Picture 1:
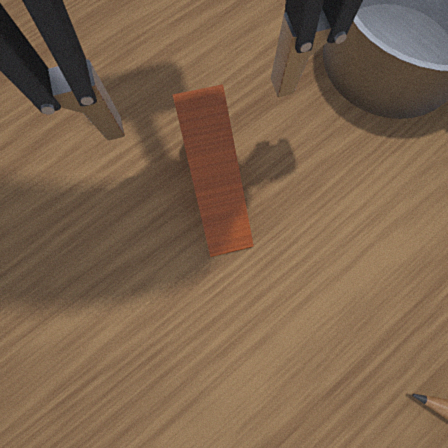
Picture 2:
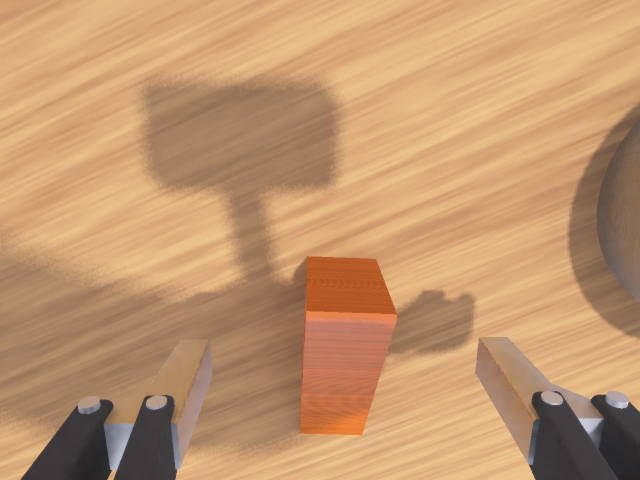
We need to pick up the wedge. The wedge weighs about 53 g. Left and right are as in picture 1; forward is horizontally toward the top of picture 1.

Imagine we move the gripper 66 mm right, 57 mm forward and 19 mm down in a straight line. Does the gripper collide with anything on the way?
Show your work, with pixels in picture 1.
Path of the gripper's tip: [199, 106] to [311, 43]
Height above the table: 53 mm to 34 mm
After 33 mm, a finger hits the wedge at [176, 107].
Answer: Yes
